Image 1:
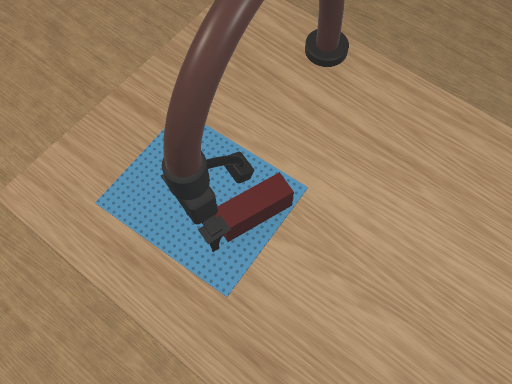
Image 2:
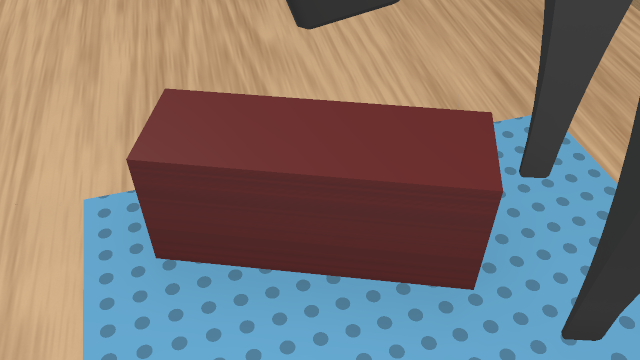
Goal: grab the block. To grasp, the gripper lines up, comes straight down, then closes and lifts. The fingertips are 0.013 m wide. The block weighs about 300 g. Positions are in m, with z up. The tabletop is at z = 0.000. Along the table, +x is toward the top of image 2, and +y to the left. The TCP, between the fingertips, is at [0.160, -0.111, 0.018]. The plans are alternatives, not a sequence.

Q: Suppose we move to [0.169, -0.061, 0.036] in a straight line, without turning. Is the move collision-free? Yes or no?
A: Yes

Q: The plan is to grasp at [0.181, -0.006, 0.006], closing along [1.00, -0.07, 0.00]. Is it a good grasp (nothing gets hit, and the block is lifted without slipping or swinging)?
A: Yes.

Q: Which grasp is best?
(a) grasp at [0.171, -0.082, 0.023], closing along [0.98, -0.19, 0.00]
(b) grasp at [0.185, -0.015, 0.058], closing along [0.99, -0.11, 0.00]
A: (a)

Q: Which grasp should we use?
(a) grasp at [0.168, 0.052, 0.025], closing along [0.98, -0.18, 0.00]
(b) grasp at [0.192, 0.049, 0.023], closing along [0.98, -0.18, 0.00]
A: (b)

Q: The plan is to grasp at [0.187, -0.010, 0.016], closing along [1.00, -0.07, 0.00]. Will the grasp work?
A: Yes.

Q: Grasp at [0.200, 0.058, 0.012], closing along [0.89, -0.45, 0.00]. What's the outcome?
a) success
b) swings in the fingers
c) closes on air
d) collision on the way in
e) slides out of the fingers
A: e
